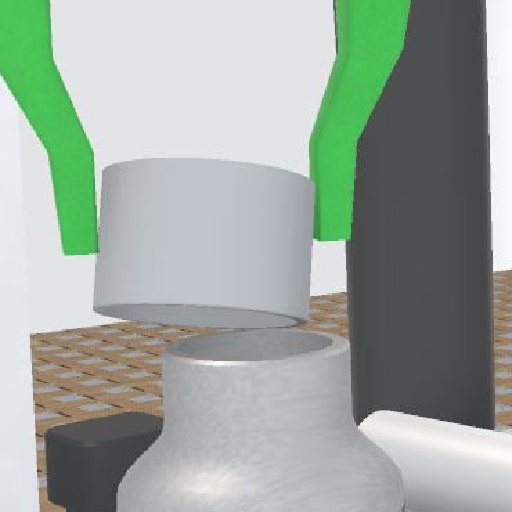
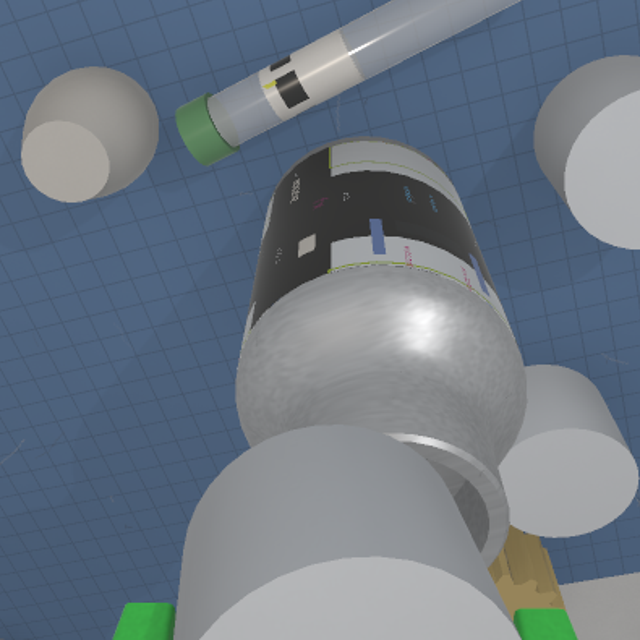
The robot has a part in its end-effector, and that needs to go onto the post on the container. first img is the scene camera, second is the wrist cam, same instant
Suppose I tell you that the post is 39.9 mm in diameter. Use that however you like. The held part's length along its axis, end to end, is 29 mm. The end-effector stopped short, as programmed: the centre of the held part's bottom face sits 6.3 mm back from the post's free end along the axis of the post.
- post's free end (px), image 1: (255, 344)
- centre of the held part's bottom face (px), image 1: (200, 317)
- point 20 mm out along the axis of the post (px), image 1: (252, 249)
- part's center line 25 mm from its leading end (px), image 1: (208, 199)
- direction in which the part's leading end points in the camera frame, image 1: [-0.05, 0.99, -0.15]
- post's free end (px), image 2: (391, 527)
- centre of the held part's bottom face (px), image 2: (324, 554)
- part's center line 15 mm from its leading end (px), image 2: (337, 631)
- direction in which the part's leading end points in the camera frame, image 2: [-0.09, -0.14, 0.99]
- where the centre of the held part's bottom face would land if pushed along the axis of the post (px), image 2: (325, 521)
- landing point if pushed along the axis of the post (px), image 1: (202, 346)
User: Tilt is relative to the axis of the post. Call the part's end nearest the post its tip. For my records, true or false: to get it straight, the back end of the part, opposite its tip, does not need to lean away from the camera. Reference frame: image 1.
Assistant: True
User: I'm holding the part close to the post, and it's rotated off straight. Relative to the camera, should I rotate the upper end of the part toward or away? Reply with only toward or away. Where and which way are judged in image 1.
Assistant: toward
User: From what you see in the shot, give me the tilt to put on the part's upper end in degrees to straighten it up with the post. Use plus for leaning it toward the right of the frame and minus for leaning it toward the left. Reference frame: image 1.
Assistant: -6°
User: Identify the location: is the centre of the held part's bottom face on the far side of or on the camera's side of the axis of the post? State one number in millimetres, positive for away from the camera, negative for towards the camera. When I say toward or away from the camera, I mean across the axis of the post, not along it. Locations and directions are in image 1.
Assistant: 0
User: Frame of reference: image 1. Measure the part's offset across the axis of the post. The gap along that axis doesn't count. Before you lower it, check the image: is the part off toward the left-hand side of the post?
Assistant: Yes
